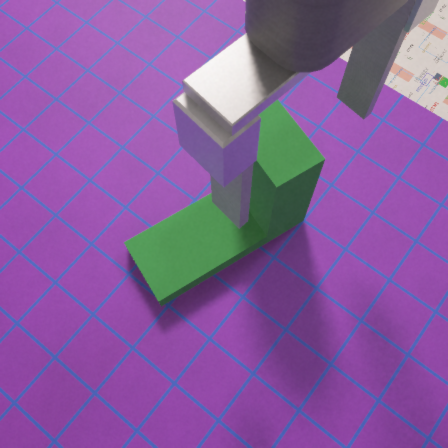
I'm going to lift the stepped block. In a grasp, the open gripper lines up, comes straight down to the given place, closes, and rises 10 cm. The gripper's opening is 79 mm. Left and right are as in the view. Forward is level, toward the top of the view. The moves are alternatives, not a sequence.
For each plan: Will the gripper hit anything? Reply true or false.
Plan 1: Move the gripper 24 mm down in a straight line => false
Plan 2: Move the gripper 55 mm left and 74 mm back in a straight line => true
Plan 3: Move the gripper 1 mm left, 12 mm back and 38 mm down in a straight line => false
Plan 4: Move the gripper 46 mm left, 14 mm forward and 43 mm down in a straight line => false
